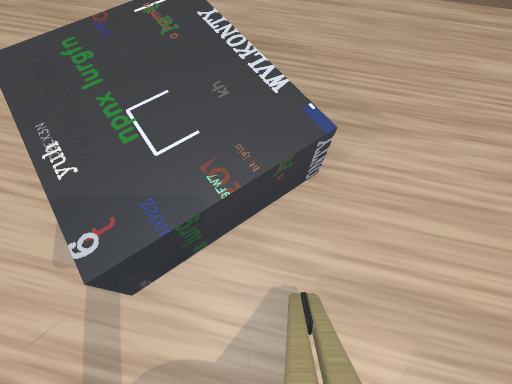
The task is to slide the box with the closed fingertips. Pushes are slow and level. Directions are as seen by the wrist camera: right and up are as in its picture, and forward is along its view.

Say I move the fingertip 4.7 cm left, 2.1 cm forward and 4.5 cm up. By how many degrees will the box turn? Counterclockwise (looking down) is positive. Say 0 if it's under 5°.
0
